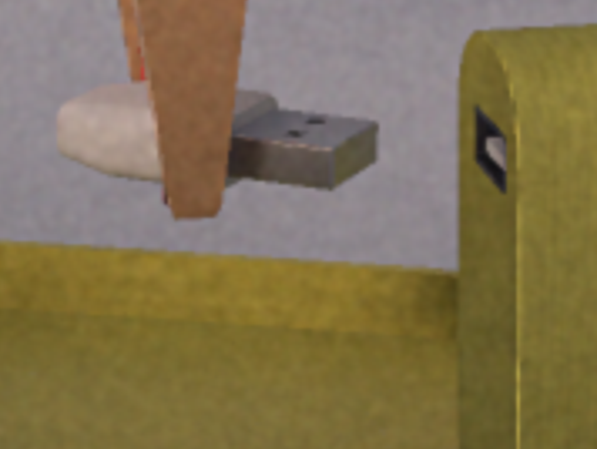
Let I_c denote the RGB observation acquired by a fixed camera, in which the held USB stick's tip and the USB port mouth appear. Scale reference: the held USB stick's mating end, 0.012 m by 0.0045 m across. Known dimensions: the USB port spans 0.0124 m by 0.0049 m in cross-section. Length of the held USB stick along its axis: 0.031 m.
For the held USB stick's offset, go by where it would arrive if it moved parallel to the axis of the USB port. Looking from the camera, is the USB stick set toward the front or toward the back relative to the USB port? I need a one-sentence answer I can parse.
It is set toward the back.
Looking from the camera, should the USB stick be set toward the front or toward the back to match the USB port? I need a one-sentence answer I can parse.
It should be set toward the front.
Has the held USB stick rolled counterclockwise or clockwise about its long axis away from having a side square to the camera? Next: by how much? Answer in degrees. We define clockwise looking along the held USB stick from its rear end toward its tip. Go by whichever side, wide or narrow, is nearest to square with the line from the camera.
Clockwise, 17 degrees
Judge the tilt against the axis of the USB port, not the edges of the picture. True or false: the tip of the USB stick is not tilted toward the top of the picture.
True
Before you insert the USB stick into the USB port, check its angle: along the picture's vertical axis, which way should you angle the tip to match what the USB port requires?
Up
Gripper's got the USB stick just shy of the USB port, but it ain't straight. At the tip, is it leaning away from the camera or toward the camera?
Toward
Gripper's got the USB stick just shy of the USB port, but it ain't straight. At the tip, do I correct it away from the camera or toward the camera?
Away
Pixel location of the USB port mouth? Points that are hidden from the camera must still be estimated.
(490, 148)
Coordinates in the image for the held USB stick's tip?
(356, 155)
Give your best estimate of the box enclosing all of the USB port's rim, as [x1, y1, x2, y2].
[476, 110, 504, 188]
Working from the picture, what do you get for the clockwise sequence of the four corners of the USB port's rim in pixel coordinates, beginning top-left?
(476, 110), (504, 141), (504, 188), (476, 155)
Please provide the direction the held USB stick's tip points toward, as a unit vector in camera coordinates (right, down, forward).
[0.95, 0.11, -0.30]
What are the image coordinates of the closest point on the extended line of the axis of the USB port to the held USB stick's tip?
(366, 156)
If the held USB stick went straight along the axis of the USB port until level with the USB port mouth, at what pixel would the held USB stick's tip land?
(478, 147)
